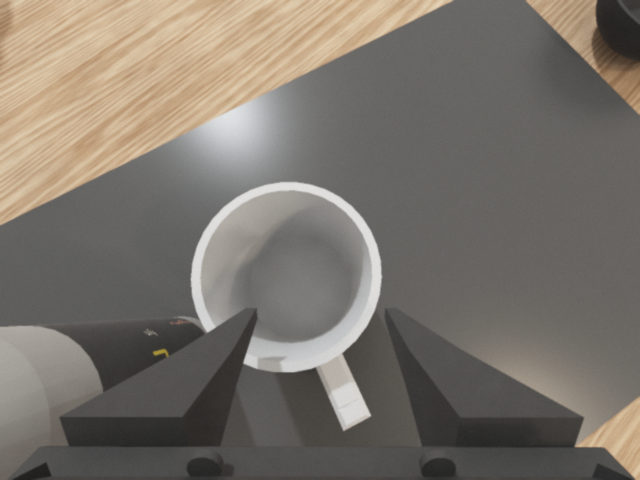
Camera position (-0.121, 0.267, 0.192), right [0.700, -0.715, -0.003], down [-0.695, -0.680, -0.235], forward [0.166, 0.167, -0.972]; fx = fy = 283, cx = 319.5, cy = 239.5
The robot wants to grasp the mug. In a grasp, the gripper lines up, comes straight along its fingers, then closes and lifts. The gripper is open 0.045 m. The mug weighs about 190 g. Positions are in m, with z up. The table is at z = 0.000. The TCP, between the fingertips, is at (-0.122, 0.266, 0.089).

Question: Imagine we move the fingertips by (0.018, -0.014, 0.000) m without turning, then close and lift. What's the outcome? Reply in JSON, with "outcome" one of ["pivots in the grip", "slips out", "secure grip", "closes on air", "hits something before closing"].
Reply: {"outcome": "closes on air"}

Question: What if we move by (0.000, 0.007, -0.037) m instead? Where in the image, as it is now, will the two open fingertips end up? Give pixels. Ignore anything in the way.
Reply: (263, 300) and (356, 300)

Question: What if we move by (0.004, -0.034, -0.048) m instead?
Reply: (331, 354) and (421, 354)

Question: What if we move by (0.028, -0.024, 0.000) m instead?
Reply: (360, 303) and (487, 303)
